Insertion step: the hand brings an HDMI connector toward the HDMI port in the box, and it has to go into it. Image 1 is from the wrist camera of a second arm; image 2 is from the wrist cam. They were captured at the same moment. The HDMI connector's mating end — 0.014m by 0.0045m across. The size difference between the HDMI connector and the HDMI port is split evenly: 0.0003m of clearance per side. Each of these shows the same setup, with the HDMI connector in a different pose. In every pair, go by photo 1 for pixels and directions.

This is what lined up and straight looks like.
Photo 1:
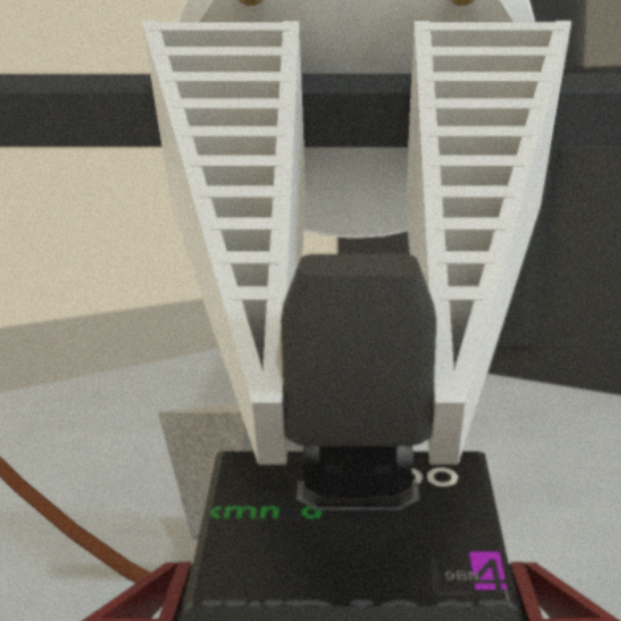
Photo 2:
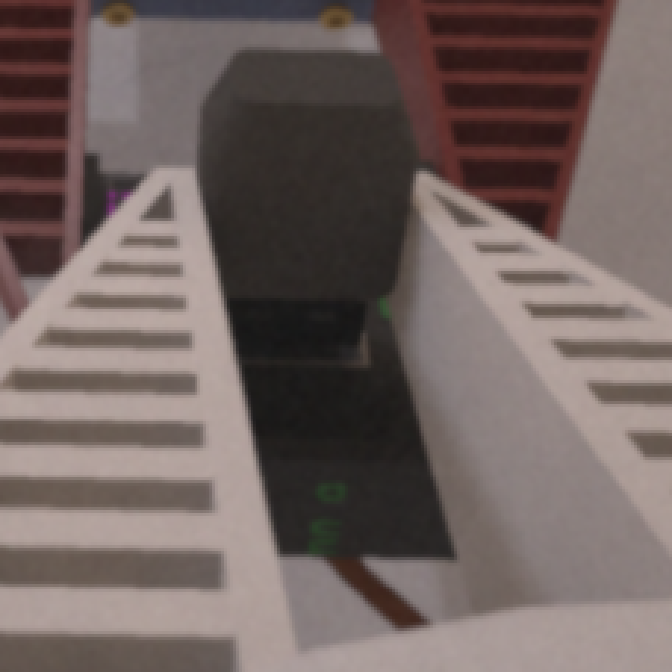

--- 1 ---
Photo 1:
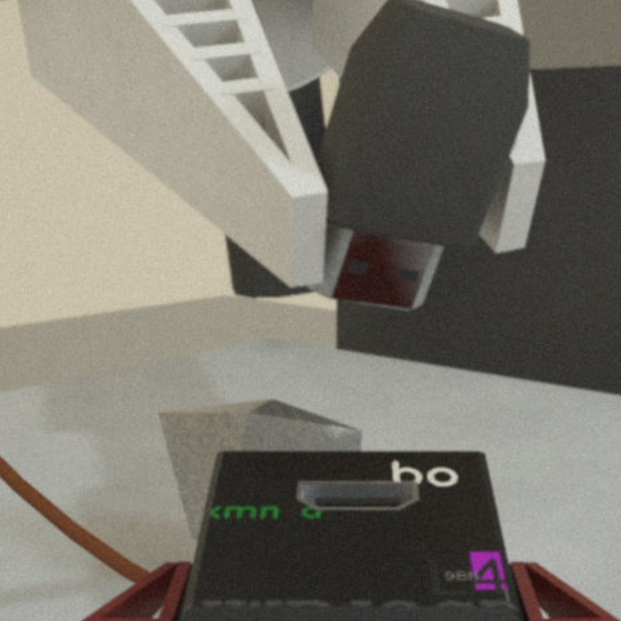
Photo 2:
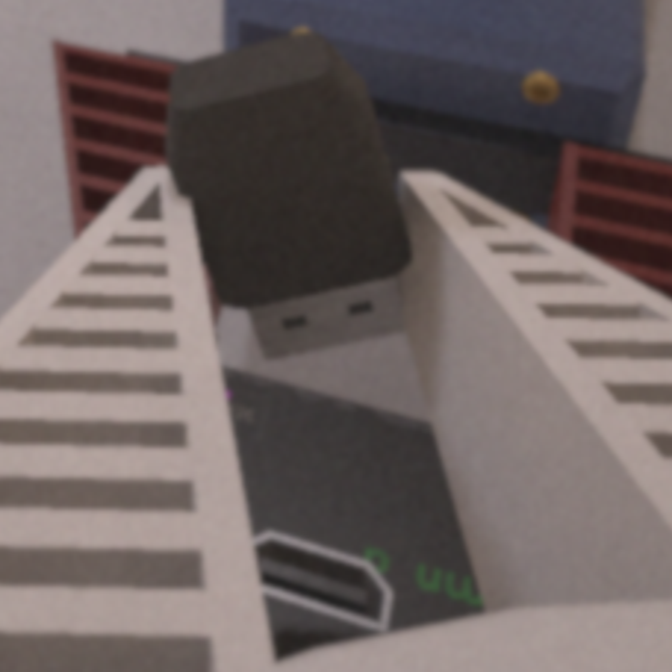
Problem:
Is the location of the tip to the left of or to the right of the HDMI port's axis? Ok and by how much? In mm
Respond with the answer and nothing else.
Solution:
right, 1 mm

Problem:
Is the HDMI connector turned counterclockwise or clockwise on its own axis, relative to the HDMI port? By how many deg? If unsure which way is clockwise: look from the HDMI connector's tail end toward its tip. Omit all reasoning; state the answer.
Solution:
counterclockwise, 18.4°

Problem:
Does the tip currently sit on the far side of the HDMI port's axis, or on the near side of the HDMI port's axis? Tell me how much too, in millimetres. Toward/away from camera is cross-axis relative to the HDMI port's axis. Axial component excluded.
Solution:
near side, 6 mm
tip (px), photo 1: [364, 296]
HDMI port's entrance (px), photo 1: [357, 495]
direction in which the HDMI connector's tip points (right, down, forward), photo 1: [-0.30, 0.84, 0.45]

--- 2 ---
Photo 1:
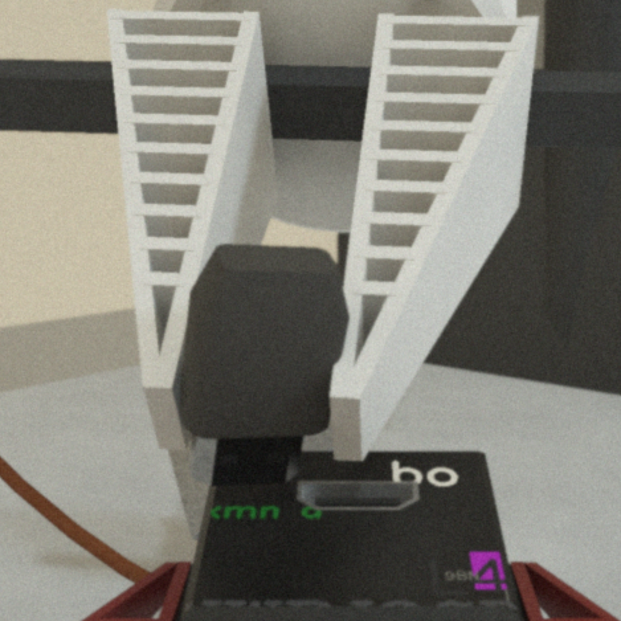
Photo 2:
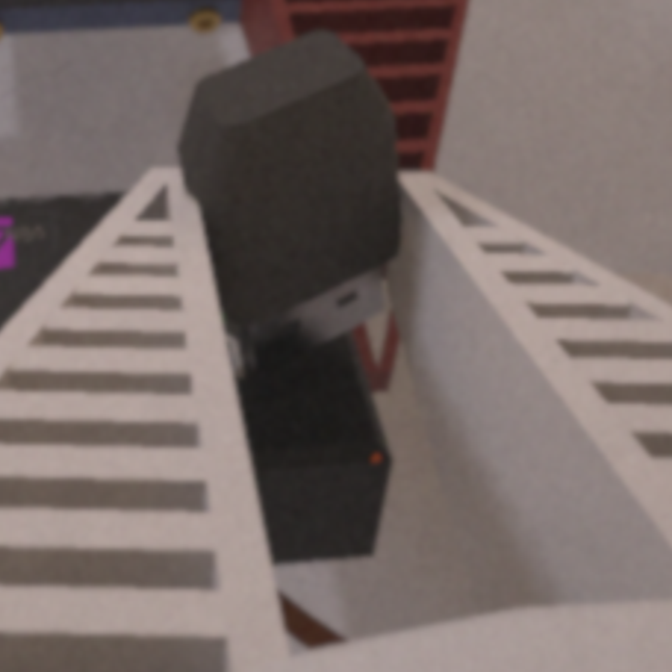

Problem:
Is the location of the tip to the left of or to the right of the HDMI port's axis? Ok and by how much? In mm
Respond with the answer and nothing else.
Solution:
left, 15 mm

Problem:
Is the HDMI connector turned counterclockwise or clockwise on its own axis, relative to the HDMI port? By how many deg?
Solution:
counterclockwise, 17.6°

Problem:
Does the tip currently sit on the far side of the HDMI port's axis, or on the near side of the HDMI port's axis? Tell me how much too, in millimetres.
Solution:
far side, 1 mm
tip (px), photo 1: [244, 475]
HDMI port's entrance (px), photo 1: [357, 495]
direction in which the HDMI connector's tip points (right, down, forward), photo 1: [-0.17, 0.85, 0.49]

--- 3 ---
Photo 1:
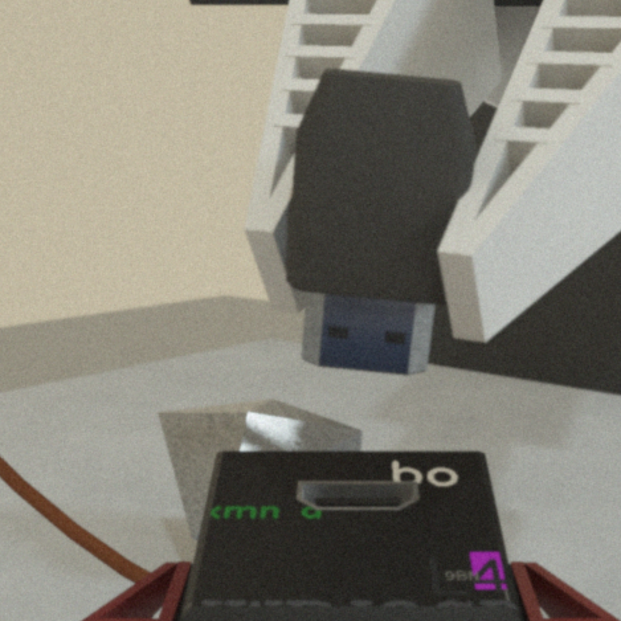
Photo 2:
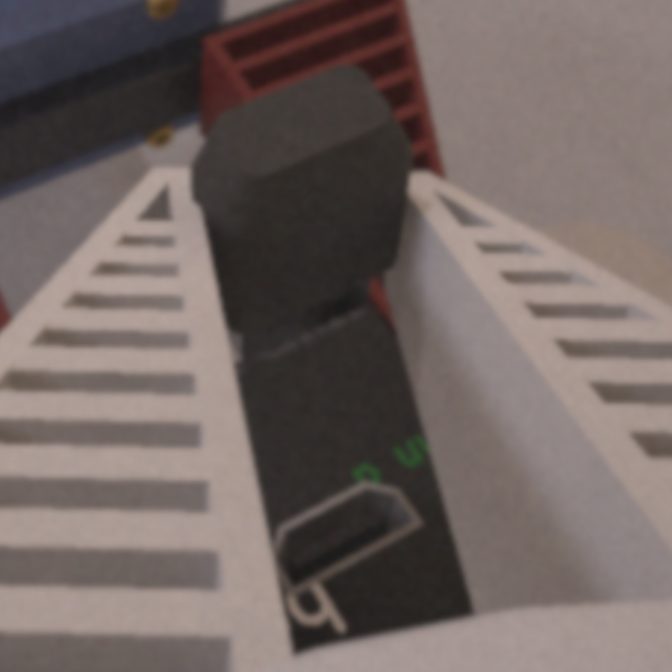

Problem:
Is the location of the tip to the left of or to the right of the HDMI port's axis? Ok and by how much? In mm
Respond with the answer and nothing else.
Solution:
right, 1 mm

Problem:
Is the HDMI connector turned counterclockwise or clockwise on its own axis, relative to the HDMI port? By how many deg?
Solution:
clockwise, 2.9°

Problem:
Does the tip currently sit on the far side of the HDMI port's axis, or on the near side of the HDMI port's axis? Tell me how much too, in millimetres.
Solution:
near side, 9 mm
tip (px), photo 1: [363, 364]
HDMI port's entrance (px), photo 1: [357, 495]
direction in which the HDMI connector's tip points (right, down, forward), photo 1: [-0.09, 0.93, 0.36]

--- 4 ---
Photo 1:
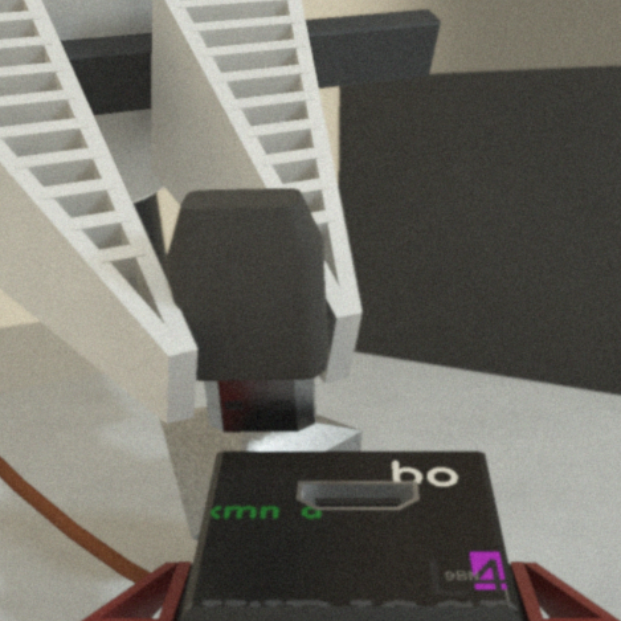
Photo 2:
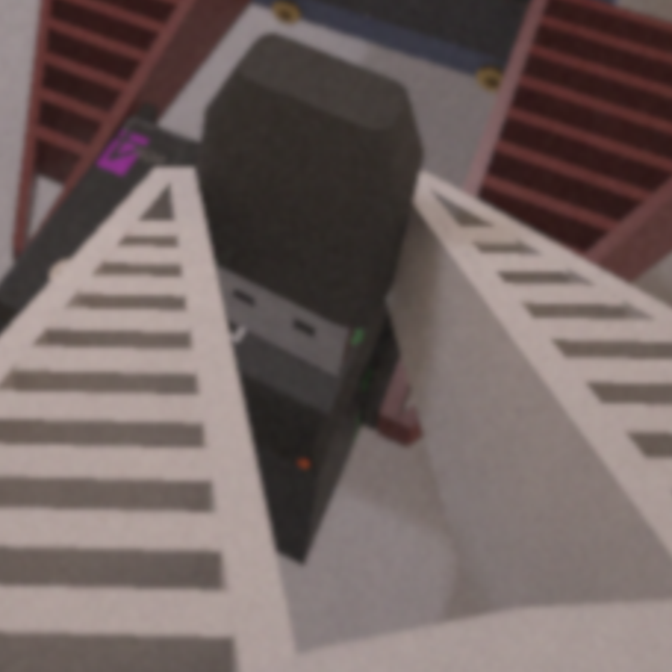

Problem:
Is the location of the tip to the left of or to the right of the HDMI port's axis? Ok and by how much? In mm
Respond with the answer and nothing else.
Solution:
left, 12 mm

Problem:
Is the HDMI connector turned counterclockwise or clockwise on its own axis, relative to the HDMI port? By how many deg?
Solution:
clockwise, 2.4°

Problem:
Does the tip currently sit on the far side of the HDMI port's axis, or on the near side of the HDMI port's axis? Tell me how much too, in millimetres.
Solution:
far side, 6 mm
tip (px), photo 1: [262, 424]
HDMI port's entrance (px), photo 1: [357, 495]
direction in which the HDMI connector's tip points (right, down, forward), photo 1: [0.04, 0.88, 0.48]
